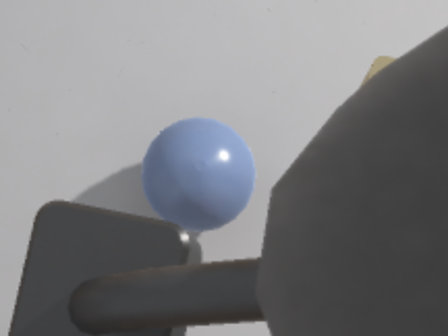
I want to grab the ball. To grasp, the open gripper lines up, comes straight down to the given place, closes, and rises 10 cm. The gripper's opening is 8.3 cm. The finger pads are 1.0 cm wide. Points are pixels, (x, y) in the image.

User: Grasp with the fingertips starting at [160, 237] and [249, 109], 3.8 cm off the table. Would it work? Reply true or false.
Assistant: true
